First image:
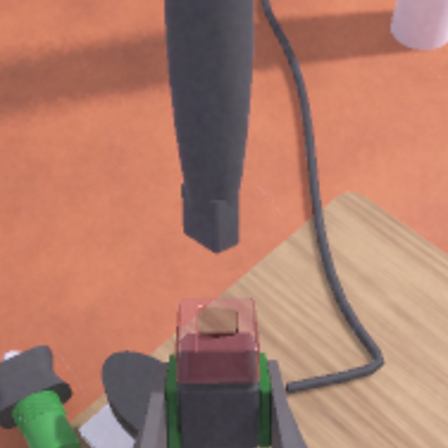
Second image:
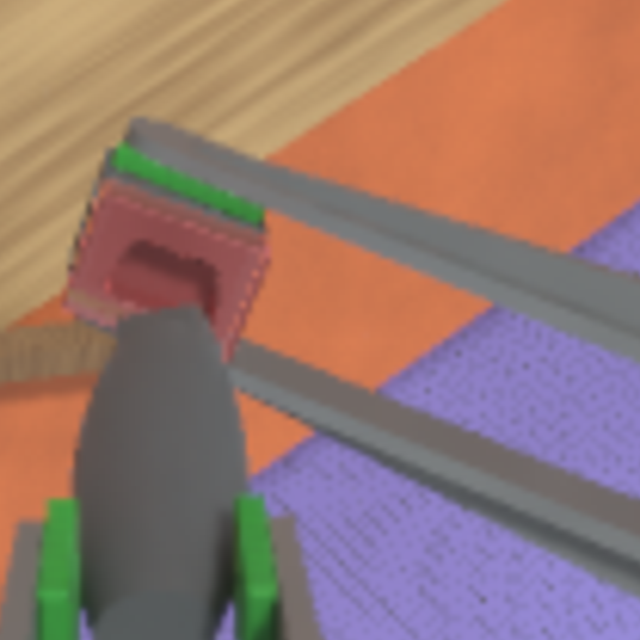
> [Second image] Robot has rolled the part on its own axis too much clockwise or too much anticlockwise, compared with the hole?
anticlockwise
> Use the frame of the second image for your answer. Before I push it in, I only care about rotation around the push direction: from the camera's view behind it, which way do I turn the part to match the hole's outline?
Clockwise
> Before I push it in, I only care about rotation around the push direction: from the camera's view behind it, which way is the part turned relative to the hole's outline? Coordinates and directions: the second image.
Counterclockwise
